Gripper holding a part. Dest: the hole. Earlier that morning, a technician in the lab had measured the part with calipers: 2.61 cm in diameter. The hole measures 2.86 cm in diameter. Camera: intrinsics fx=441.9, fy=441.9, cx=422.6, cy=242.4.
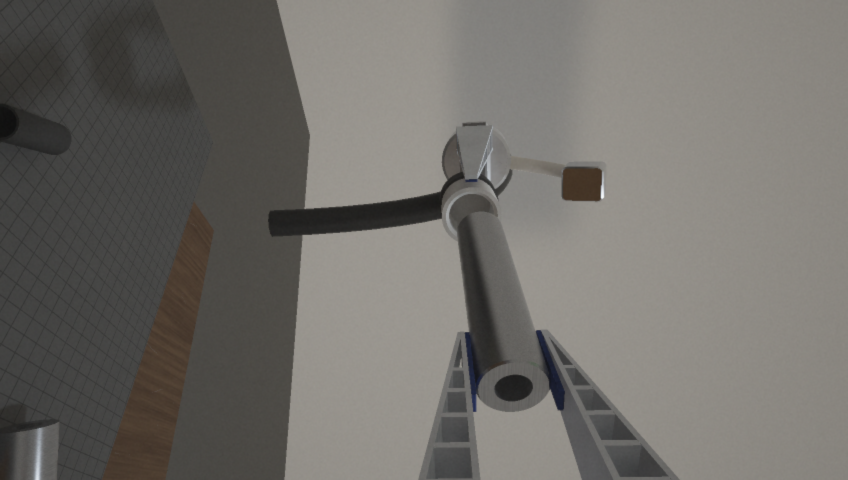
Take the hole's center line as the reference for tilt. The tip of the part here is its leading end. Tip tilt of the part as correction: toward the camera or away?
As correction, the tip should be tilted 10° away from the camera.

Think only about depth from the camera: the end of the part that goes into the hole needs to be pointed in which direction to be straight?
Away from the camera

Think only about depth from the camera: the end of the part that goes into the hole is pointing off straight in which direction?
Toward the camera

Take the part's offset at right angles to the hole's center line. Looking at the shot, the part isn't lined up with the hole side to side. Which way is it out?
Right

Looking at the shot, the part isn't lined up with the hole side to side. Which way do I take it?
Left
